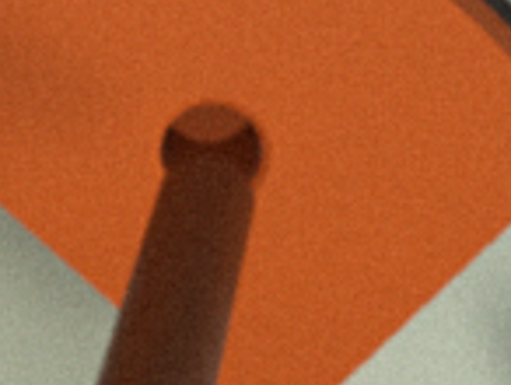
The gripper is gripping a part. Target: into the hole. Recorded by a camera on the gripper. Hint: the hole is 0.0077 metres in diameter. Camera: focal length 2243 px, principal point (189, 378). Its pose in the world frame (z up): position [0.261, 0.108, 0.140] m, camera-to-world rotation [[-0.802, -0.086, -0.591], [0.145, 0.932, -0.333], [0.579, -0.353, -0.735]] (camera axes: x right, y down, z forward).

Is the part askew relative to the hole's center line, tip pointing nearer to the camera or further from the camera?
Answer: nearer
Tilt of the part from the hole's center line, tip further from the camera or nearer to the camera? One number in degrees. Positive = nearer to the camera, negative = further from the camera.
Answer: 4
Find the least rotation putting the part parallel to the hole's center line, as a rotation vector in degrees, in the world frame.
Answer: [5, -5, 1]
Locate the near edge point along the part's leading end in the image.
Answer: (204, 155)
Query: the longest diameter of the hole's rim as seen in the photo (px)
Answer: 103 px
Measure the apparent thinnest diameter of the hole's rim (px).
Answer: 98 px
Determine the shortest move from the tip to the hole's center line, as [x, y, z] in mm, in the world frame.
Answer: [0.0, -0.8, 0.9]
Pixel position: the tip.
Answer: (206, 201)
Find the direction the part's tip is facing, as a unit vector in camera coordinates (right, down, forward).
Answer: [0.11, -0.45, 0.89]
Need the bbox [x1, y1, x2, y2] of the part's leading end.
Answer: [157, 155, 255, 246]
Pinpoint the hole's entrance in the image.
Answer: (210, 155)
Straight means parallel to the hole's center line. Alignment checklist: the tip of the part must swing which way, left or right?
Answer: left
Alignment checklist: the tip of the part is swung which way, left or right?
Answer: right
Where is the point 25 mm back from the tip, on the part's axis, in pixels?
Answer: (165, 354)
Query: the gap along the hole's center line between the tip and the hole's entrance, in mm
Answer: 8 mm
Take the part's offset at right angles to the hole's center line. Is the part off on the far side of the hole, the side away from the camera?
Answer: Yes
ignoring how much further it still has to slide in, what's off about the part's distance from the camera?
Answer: it's too far
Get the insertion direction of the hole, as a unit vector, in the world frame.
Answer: [-0.51, -0.66, -0.55]
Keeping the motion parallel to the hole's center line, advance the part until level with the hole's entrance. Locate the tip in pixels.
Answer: (205, 169)
